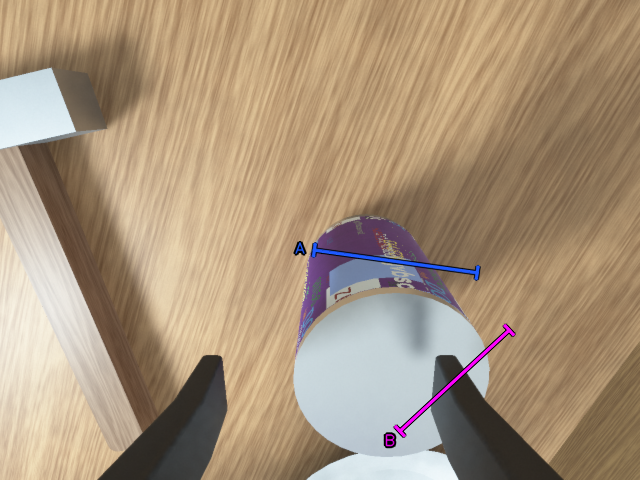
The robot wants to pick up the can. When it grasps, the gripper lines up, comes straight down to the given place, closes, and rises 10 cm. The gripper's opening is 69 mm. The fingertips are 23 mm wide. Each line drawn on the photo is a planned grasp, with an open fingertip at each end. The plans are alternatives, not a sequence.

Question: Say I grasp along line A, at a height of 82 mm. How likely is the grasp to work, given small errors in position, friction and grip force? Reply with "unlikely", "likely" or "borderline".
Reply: unlikely

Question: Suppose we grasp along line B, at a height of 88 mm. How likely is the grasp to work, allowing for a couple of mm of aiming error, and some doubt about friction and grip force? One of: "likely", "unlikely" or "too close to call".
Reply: unlikely

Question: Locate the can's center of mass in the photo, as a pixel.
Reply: [374, 311]
